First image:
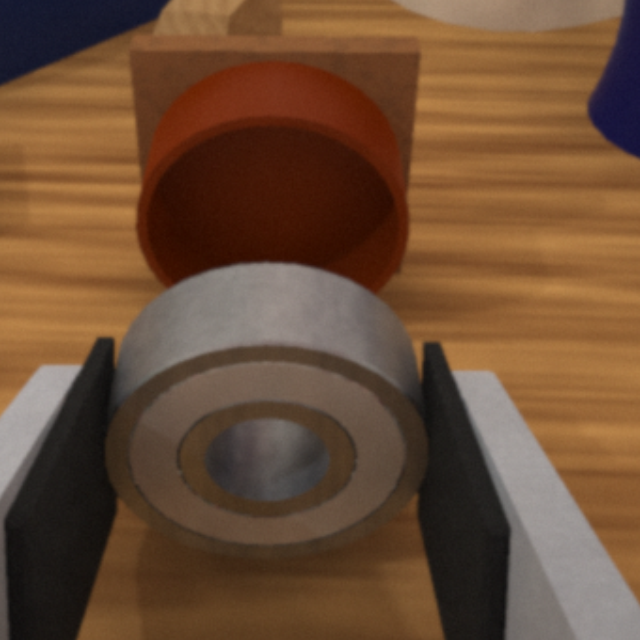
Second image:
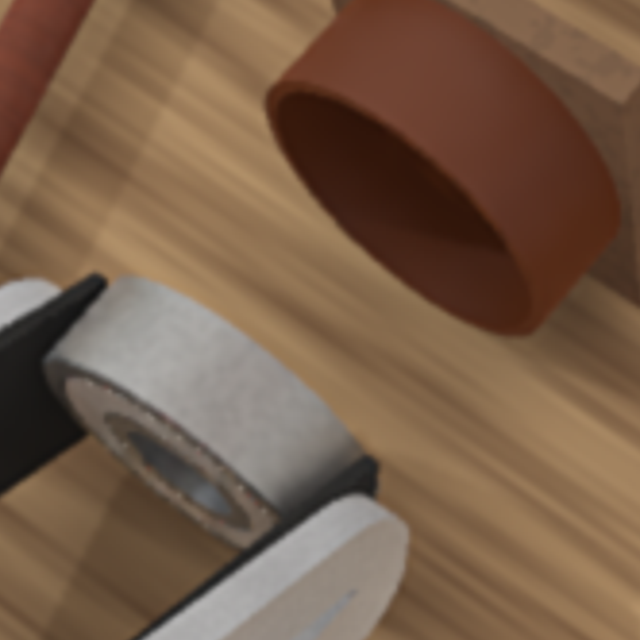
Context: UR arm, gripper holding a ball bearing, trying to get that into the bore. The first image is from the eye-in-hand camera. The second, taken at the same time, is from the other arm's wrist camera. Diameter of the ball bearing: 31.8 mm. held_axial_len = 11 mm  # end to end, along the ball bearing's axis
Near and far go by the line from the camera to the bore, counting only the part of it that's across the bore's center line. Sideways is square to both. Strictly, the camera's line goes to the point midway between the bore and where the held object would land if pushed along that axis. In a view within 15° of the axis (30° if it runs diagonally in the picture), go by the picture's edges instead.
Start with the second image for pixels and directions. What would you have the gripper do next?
It's lined up and straight, so slide it straight in.
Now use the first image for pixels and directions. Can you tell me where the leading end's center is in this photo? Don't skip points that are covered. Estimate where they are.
[267, 377]
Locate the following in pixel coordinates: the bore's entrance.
[272, 231]
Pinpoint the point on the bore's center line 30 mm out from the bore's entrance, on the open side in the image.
[265, 421]
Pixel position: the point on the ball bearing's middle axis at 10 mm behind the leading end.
[267, 456]
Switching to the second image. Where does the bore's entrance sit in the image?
[403, 215]
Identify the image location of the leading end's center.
[247, 391]
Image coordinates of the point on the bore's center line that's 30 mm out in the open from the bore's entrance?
[209, 435]
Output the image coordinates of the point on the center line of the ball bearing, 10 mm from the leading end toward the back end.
[182, 469]
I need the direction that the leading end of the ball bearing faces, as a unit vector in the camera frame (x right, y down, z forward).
[0.56, -0.78, 0.28]
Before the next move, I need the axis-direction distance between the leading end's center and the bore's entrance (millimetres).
24.3
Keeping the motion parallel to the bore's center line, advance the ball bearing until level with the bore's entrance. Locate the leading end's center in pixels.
[403, 214]
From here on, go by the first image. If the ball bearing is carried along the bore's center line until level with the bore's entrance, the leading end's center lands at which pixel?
[272, 230]
